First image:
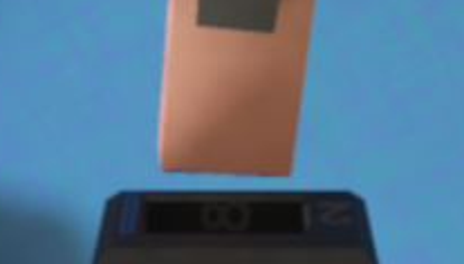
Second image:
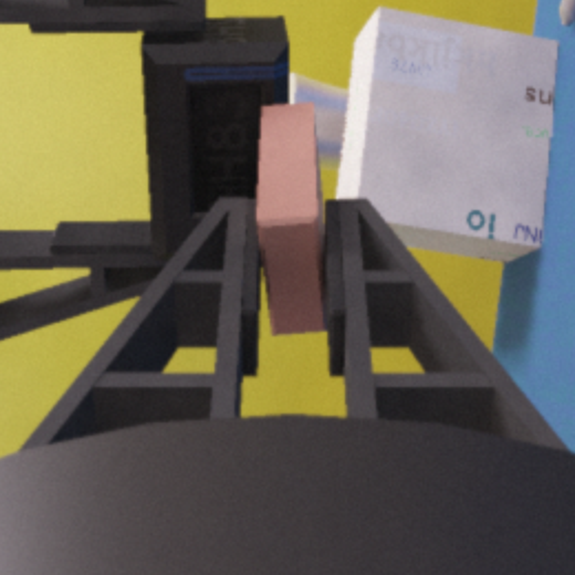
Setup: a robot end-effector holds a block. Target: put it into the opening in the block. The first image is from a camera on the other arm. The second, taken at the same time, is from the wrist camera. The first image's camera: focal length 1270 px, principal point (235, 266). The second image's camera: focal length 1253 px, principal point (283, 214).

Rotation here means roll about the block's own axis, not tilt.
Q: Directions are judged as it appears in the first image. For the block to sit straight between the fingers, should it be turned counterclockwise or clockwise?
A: Clockwise
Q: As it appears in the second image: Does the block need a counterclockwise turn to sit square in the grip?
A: No
